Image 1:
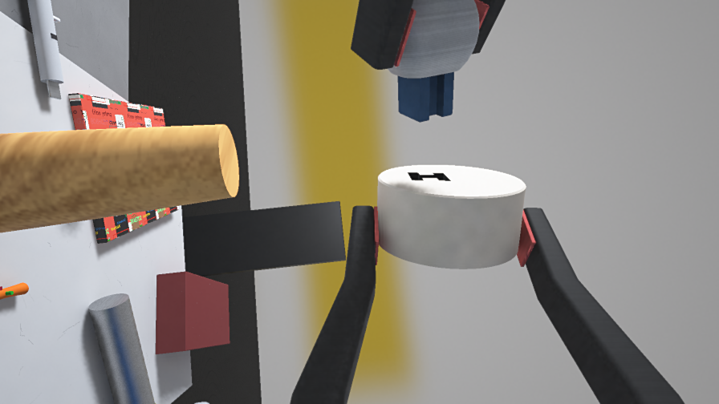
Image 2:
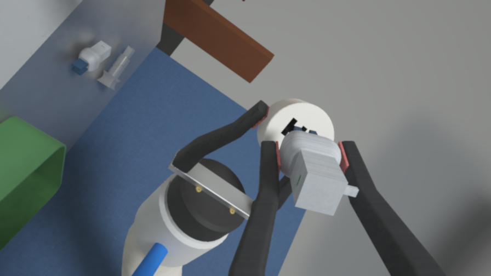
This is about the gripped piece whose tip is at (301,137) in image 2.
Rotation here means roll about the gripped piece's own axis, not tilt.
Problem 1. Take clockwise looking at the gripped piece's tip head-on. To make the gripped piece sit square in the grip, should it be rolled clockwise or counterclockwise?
clockwise
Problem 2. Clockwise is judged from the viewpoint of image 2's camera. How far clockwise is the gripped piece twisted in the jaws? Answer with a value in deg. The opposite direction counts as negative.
+14
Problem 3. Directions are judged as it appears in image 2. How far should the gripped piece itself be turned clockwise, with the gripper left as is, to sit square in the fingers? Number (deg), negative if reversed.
-14
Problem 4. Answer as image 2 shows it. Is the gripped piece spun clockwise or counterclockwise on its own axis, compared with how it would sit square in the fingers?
clockwise
